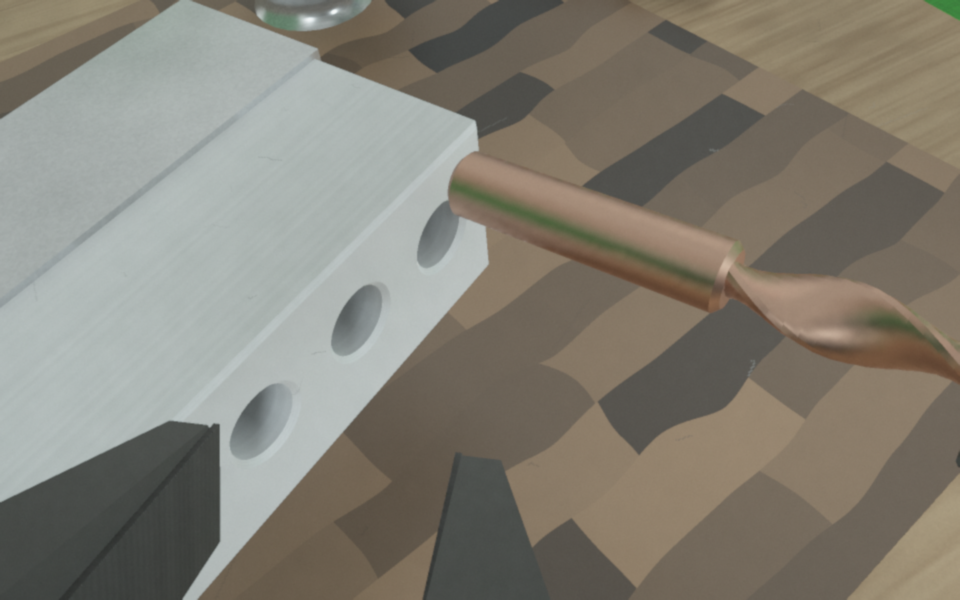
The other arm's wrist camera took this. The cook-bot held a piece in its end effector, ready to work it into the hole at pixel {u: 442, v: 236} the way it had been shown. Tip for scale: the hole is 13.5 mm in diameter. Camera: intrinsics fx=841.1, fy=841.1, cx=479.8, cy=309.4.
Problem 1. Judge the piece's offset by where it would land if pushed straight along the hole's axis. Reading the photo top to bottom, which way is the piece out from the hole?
Toward the top

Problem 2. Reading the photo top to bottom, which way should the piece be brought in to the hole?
Toward the bottom

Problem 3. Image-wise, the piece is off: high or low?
High

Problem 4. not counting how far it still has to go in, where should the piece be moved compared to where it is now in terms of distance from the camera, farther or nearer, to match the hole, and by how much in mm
farther, 12.1 mm

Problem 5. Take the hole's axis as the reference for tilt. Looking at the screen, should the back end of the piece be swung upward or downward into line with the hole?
downward

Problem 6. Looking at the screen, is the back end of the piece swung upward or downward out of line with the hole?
upward
